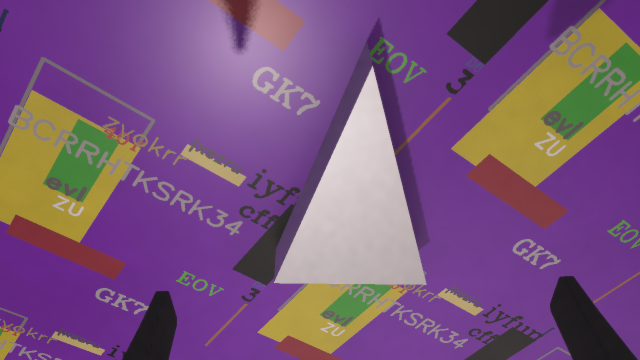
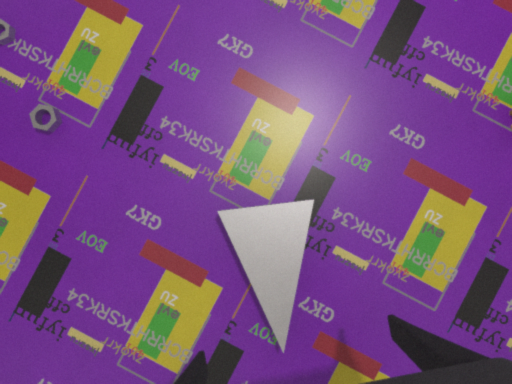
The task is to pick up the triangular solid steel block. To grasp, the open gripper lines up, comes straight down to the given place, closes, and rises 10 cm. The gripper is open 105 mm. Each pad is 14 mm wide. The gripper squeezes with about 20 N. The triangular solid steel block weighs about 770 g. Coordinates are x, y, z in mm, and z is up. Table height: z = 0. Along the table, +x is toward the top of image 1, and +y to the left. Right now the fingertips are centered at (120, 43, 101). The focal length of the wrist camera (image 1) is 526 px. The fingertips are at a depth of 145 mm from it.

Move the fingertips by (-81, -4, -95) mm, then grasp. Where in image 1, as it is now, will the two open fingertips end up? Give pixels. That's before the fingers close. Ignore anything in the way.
(245, 264) and (450, 257)

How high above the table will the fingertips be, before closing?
6 mm

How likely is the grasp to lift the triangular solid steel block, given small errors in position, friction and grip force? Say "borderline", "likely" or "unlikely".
unlikely
